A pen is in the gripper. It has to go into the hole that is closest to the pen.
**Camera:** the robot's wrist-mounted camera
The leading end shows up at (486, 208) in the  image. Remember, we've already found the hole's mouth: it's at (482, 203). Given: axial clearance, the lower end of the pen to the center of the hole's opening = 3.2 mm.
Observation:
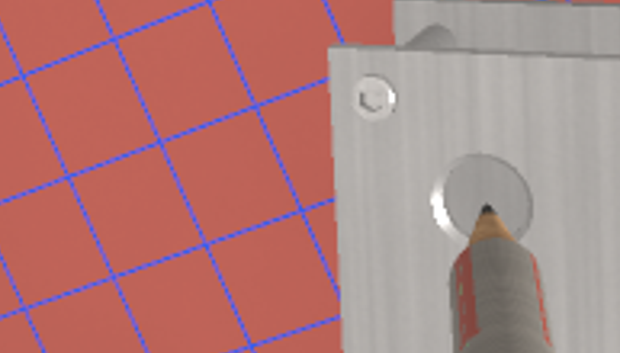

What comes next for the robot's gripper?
Swing the pen's rear end 18 degrees left, pivoting on its leading end. Move the pen 1.4 mm left and 0.7 mm toward the bottom of the picture. Then slide it straight in.
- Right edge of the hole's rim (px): (525, 208)
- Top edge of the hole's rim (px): (483, 160)
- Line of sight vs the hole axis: 25 degrees
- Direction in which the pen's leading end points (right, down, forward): [0.00, -0.24, 0.97]
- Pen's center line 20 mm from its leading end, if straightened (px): (433, 268)
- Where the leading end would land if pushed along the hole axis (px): (494, 199)
